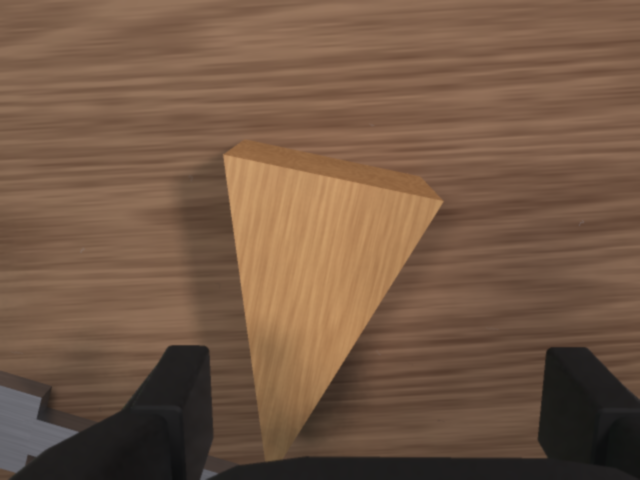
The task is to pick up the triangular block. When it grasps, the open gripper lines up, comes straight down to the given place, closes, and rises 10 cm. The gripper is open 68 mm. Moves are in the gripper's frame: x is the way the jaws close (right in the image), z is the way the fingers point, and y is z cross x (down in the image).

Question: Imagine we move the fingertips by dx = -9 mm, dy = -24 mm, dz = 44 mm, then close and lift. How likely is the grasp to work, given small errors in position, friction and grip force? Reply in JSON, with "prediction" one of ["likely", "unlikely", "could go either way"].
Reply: {"prediction": "unlikely"}

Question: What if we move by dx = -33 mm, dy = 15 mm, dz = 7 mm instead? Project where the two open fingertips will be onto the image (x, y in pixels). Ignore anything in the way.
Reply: (75, 436) and (378, 438)

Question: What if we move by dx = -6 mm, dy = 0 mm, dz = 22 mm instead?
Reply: (202, 348) and (484, 350)
